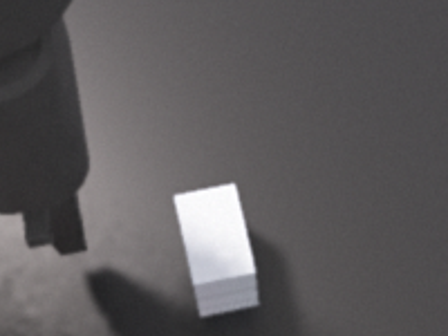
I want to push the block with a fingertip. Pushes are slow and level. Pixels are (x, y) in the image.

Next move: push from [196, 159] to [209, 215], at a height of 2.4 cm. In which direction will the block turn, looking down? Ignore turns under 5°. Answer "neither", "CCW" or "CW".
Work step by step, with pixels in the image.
In the image, it goes mostly down.
The center of mass is at [217, 251]. Projected to the push's height, it's at [215, 239].
The push's line passes through the center of mass.
Pushing down, through the center of mass, slides it with almost no turn.
Answer: neither
